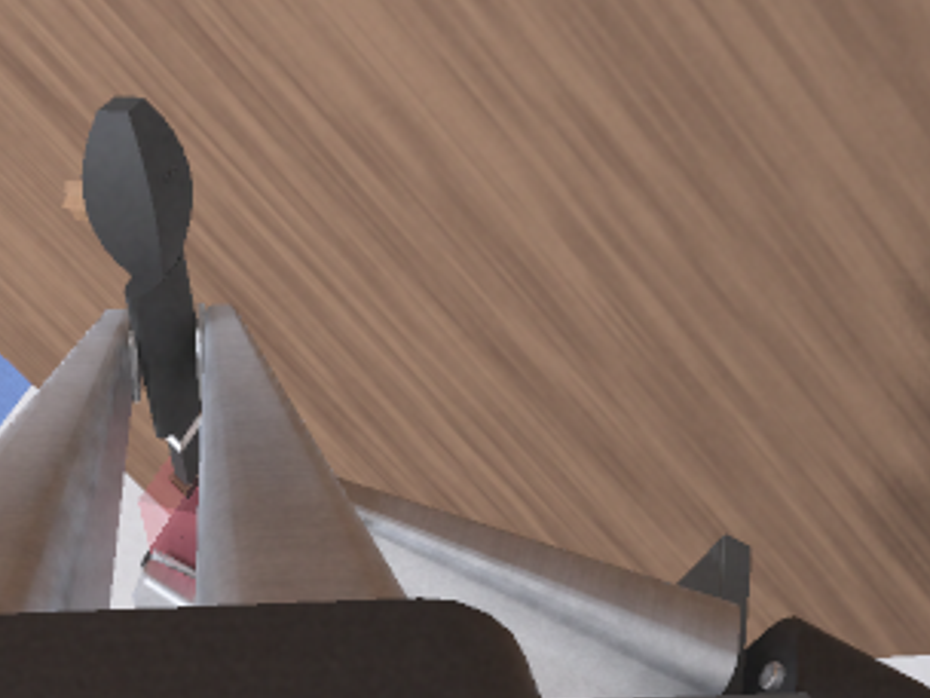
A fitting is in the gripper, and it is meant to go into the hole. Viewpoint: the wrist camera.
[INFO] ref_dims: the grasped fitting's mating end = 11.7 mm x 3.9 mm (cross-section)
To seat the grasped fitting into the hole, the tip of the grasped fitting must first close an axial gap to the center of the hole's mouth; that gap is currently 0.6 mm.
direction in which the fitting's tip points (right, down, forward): [0.14, 0.85, 0.51]
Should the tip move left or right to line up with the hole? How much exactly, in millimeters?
left, 0.1 mm
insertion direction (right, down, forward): [0.14, 0.85, 0.51]
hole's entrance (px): [193, 467]
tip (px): [193, 464]
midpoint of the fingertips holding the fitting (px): [171, 330]
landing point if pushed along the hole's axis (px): [194, 467]
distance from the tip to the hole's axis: 0.1 mm
